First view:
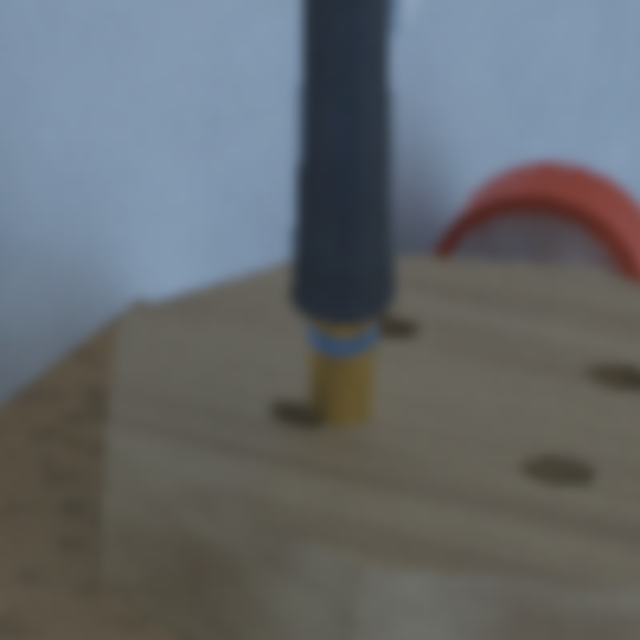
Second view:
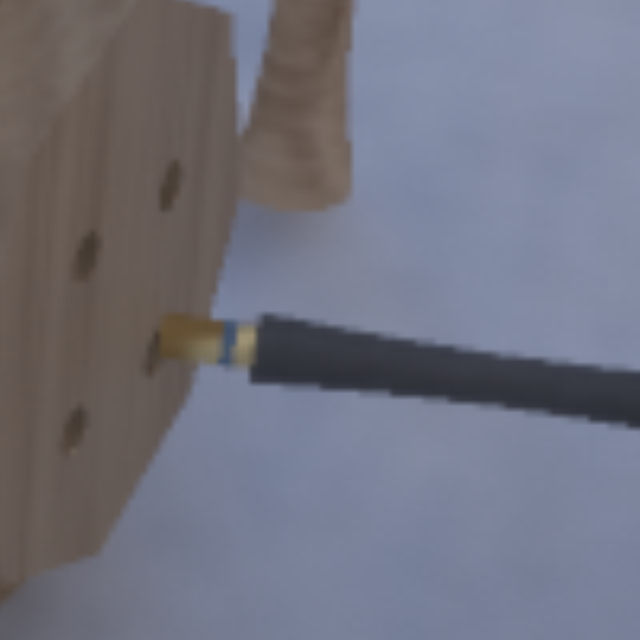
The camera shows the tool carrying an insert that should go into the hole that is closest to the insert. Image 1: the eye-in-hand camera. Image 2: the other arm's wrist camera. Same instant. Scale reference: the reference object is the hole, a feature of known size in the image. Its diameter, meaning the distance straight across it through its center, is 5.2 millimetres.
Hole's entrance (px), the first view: (305, 412)
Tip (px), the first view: (341, 408)
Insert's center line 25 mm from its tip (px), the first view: (345, 83)
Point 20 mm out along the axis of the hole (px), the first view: (332, 129)
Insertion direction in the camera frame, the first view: [-0.07, 0.81, 0.58]
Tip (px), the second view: (162, 334)
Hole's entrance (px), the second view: (155, 352)
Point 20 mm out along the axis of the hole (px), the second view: (337, 404)
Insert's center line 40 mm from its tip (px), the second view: (563, 389)
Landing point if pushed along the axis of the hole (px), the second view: (155, 332)
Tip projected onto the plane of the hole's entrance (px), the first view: (340, 417)

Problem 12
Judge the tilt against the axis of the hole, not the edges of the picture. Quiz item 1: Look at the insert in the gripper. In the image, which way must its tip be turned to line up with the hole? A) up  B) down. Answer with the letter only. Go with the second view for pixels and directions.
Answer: A

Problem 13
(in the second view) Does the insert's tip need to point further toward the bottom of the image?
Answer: No

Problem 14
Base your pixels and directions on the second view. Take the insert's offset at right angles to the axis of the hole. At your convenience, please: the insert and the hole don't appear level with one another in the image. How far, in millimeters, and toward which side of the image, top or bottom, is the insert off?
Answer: Toward the top, 2.0 mm

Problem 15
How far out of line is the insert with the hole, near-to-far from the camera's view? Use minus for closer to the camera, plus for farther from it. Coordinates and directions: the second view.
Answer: -1.6 mm

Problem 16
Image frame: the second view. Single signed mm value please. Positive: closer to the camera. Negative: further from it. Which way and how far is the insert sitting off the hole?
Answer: 1.6

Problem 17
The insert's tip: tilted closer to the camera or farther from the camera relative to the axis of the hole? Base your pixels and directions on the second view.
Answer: Closer

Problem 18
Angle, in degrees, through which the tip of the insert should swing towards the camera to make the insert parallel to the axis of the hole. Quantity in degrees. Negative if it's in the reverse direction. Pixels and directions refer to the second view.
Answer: -13

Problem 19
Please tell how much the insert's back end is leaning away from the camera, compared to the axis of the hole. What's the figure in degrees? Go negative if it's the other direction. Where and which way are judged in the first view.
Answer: -15

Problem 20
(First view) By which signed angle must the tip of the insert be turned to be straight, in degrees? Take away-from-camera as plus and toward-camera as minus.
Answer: -15°
